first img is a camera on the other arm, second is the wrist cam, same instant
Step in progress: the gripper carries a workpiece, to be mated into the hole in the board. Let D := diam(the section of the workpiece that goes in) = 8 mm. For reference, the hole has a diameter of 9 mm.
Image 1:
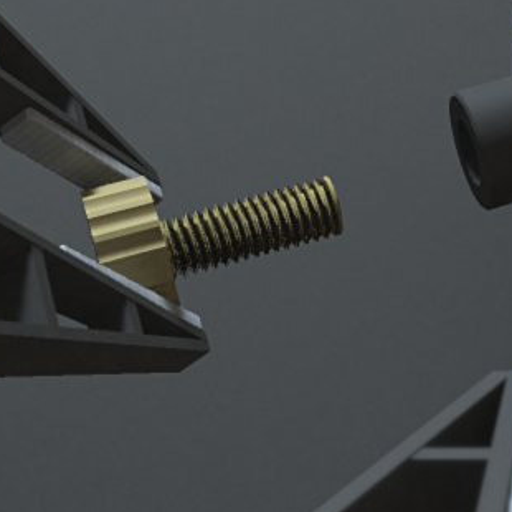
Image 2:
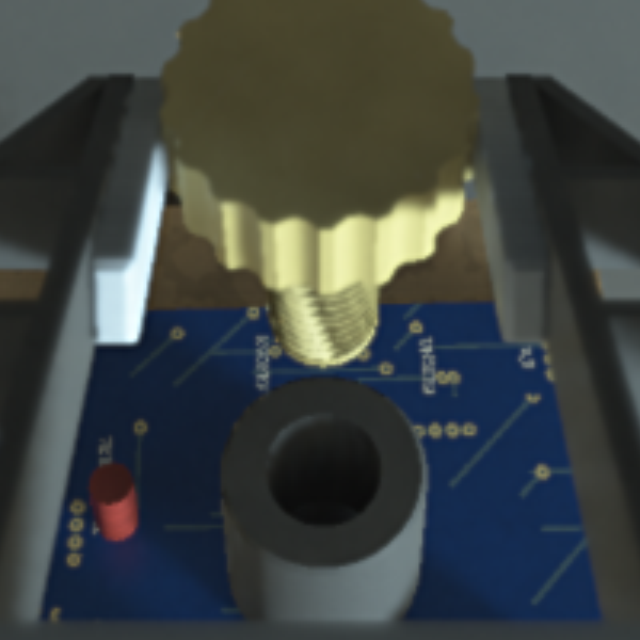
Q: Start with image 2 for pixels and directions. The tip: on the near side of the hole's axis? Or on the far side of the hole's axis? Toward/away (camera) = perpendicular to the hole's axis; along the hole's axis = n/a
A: Far side
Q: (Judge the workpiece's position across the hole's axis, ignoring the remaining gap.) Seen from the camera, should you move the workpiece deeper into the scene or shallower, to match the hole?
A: Shallower
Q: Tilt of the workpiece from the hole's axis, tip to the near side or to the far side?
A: Far side
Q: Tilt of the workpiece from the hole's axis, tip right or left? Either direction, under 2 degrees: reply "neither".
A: neither
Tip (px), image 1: (335, 205)
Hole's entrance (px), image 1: (468, 152)
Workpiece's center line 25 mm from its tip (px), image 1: (136, 258)
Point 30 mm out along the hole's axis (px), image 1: (241, 219)
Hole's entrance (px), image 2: (323, 469)
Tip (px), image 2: (322, 316)
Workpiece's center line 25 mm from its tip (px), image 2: (319, 125)
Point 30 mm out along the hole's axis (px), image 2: (324, 258)
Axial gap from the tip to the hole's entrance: 18.2 mm
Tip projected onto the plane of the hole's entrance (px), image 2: (322, 437)
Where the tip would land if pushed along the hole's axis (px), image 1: (469, 165)
